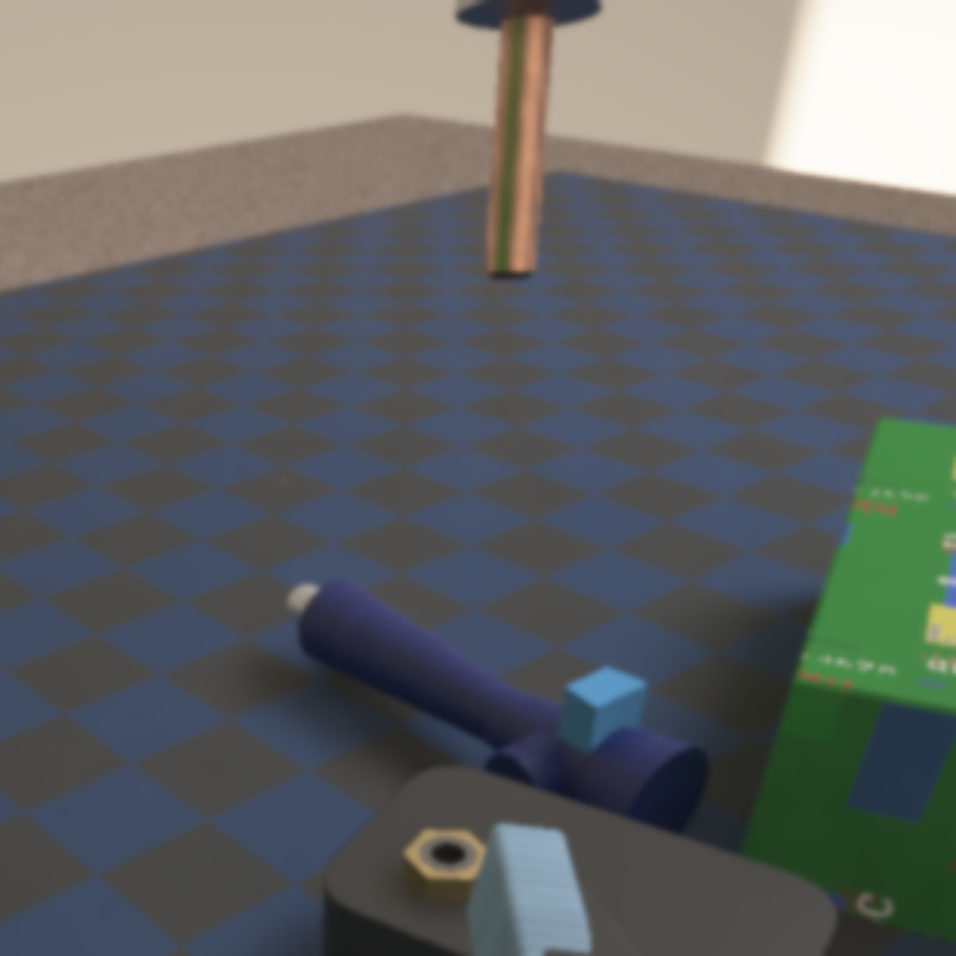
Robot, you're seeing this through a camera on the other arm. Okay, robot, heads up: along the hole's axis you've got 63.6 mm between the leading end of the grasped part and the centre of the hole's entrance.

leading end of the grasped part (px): x=509, y=280
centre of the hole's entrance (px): x=448, y=854
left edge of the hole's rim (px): x=430, y=852
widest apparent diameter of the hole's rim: 37 px
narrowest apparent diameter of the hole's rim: 22 px
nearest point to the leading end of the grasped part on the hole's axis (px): x=510, y=265
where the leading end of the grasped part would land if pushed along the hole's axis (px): x=445, y=879
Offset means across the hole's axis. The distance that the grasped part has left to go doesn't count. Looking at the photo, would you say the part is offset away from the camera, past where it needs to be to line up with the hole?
No
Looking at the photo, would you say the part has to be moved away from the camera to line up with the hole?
Yes
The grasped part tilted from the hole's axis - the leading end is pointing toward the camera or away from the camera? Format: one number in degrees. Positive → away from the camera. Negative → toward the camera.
-15.9
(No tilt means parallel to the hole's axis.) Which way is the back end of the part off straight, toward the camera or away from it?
Away from the camera, by 15.9°.
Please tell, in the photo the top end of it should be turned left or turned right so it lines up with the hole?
right
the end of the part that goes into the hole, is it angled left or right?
right
